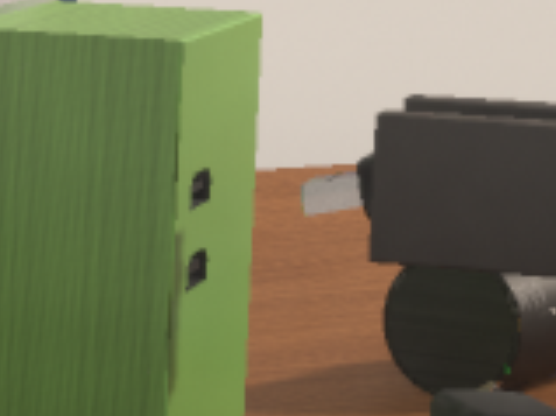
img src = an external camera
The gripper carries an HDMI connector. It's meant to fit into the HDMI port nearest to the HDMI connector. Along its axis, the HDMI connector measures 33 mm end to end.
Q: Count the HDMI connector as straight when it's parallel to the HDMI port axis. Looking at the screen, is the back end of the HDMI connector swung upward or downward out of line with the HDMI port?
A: upward
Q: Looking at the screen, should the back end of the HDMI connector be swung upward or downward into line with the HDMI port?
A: downward
